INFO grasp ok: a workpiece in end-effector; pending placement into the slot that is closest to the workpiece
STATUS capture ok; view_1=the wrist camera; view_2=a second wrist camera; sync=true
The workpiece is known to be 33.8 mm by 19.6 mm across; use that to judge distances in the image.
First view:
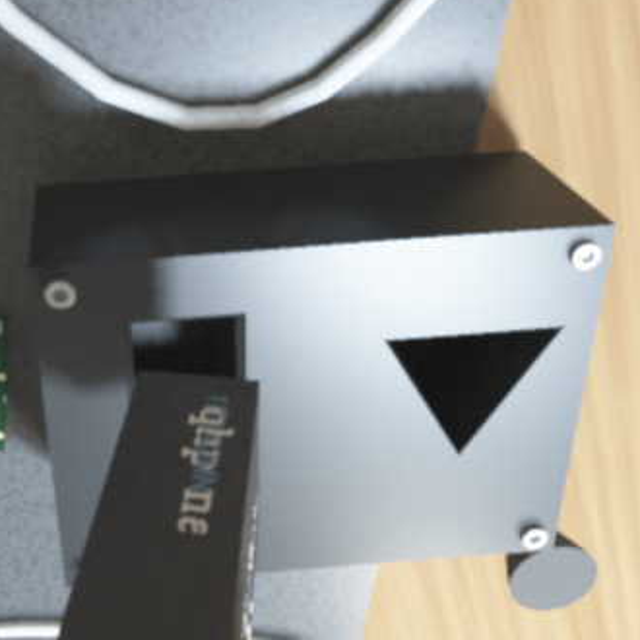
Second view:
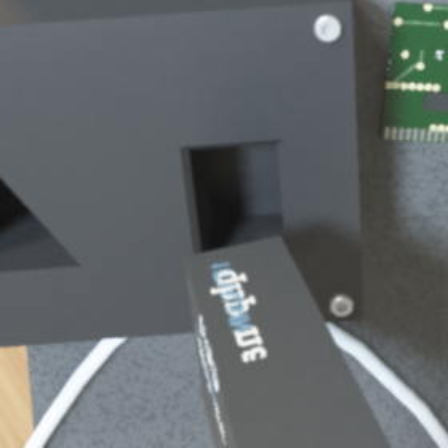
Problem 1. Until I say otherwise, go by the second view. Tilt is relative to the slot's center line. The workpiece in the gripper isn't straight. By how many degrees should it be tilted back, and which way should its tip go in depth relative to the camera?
2°, tip toward the camera

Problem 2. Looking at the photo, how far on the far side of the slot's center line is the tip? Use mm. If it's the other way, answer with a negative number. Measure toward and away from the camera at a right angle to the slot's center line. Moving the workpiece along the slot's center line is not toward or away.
8.0

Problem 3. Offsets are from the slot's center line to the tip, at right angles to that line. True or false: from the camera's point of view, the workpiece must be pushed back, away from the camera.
False

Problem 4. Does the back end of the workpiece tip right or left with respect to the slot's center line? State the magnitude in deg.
Right, 15 deg

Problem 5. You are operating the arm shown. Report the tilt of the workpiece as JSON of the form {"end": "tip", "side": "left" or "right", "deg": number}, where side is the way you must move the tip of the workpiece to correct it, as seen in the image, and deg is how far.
{"end": "tip", "side": "right", "deg": 15}

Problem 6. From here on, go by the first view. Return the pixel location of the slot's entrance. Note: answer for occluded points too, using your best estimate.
[186, 397]

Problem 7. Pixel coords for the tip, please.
[200, 455]

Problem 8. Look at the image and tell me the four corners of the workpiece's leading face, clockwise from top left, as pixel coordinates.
[139, 369], [259, 379], [258, 536], [148, 522]

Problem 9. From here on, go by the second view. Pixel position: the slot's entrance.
[239, 216]

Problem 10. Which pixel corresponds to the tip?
[240, 316]

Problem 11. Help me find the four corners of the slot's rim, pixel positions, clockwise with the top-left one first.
[187, 153], [277, 146], [287, 275], [203, 281]

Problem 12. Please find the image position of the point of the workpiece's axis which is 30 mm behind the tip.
[279, 425]

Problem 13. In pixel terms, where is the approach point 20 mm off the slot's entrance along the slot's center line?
[236, 266]

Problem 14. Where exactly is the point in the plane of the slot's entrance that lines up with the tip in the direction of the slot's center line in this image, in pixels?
[243, 245]

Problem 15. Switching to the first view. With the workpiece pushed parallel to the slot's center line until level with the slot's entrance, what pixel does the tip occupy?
[183, 364]
